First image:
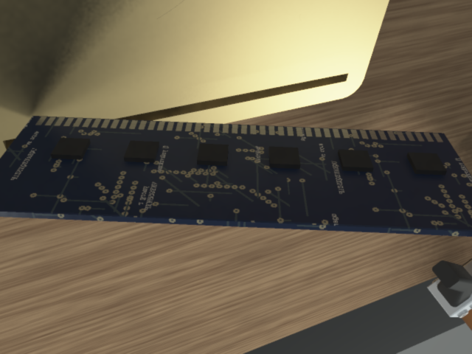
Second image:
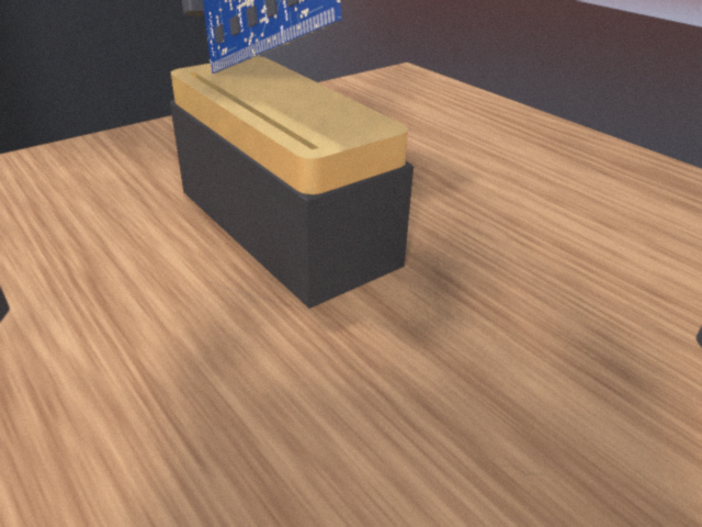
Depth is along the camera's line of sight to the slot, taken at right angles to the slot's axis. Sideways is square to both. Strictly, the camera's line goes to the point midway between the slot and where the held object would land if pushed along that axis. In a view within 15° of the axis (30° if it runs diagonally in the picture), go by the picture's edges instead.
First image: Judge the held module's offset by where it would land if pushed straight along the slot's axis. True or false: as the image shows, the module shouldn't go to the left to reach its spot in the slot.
False
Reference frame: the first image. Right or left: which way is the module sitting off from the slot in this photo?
right
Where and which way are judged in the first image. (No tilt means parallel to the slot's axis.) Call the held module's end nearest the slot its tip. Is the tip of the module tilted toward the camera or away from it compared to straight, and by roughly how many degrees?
Away from the camera, 20°
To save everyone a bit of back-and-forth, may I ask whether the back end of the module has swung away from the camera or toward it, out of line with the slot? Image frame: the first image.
Toward
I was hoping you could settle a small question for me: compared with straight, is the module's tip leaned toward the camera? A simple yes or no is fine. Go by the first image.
No
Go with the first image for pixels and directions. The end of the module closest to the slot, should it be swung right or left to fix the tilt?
It should be swung left.
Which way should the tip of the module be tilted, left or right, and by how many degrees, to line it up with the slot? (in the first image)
Left, 17 degrees
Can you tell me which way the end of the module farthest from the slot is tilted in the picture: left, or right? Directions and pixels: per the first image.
Left
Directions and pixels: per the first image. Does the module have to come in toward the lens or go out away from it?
out
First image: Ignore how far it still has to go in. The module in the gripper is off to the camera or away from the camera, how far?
To the camera, 5.9 mm.
